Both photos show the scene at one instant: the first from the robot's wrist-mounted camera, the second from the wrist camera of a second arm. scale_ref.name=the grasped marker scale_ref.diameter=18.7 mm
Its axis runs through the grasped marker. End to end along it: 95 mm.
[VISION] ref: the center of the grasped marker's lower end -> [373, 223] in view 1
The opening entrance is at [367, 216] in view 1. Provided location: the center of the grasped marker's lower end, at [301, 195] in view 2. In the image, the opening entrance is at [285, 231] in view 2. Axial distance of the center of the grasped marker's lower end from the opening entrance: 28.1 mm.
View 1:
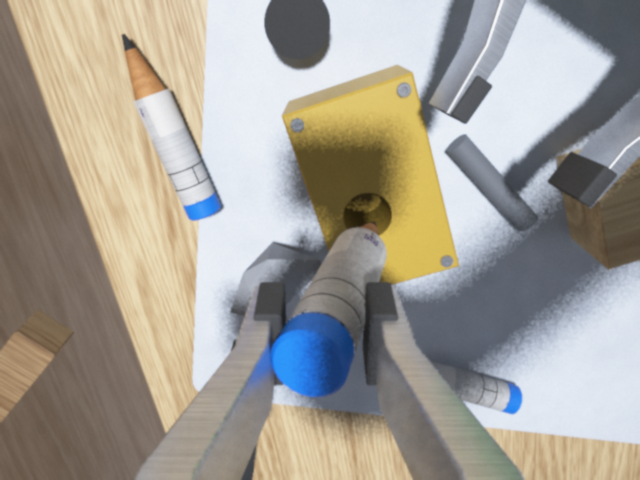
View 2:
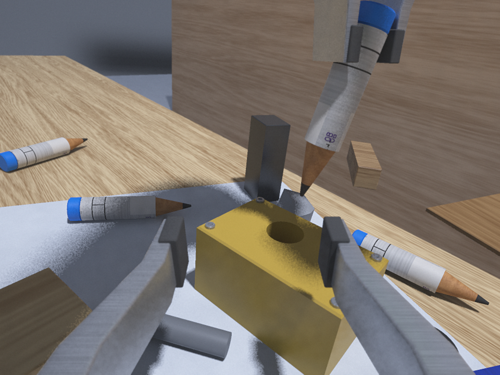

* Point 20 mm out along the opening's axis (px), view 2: [290, 202]
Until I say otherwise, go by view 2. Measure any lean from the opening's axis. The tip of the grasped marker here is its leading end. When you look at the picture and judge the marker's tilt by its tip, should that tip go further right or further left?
The tip should go further right.
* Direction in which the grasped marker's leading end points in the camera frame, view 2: [-0.31, 0.90, 0.32]
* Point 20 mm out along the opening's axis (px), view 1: [371, 232]
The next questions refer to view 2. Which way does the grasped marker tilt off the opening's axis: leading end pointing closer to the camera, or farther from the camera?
Closer
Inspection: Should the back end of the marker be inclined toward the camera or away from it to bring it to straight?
The back end should be inclined 10° toward the camera.
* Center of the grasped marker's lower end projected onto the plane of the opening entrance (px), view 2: [293, 238]
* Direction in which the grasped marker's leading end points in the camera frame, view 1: [0.26, -0.38, 0.89]
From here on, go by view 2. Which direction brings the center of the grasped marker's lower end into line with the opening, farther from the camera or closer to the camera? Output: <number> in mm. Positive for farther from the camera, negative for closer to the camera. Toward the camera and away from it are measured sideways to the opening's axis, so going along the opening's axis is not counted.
5.2
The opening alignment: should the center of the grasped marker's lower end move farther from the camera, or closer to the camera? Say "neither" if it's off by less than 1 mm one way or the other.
Farther
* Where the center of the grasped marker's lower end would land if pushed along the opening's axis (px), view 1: [367, 200]
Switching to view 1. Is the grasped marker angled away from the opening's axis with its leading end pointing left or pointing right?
Right
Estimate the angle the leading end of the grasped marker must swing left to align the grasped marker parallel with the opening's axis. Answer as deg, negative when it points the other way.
14
